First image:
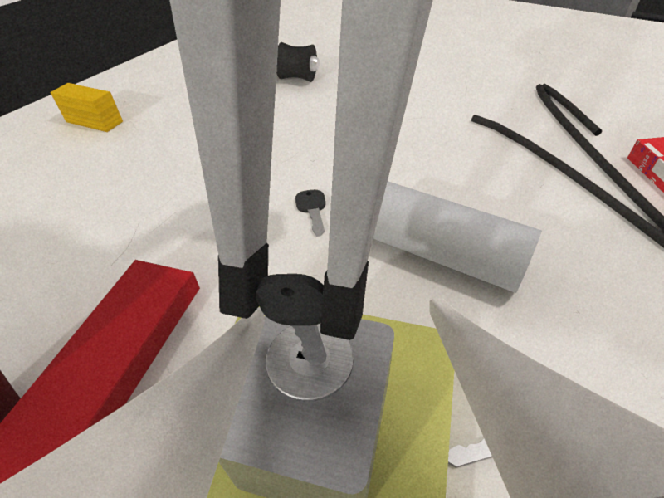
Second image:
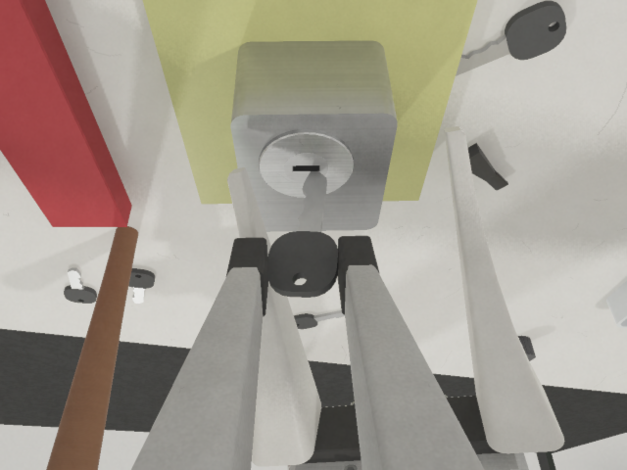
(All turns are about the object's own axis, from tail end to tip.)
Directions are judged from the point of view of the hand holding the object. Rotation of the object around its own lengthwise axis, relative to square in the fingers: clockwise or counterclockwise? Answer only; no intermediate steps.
Counterclockwise
